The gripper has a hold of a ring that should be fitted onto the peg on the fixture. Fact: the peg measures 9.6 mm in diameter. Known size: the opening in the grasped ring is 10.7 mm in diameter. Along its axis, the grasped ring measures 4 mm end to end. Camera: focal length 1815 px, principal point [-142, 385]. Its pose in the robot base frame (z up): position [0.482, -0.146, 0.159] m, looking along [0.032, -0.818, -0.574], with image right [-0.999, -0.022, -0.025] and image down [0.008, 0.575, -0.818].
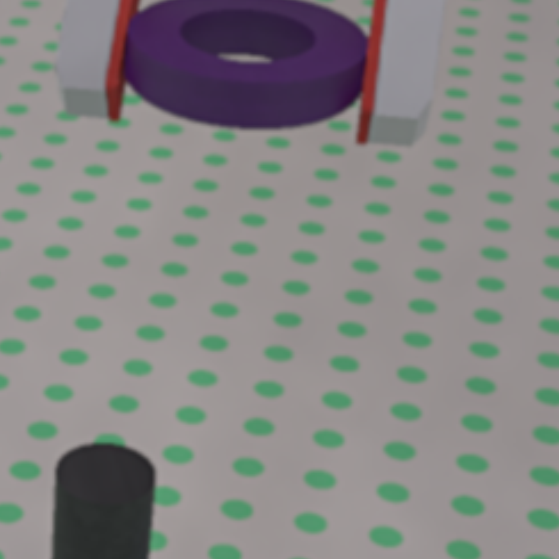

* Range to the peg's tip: 17.4 cm

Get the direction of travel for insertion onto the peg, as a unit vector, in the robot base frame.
[0.00, 0.00, -1.00]

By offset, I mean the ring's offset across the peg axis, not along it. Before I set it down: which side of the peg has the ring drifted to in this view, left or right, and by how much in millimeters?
Right, 8.8 millimeters
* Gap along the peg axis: 41.1 mm
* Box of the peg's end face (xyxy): [55, 442, 156, 504]
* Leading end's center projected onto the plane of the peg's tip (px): [199, 482]
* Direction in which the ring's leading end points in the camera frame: [0.01, 0.84, 0.55]

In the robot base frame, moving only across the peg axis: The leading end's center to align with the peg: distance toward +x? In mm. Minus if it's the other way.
8.6

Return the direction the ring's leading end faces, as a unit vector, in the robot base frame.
[0.02, 0.03, -1.00]
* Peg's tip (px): [105, 472]

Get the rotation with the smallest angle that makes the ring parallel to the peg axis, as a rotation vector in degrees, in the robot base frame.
[-2, 1, 0]
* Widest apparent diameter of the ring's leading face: 237 px
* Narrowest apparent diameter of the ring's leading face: 94 px
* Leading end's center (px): [241, 81]
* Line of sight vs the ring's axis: 67°
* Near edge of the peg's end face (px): [101, 504]
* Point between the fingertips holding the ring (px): [236, 116]
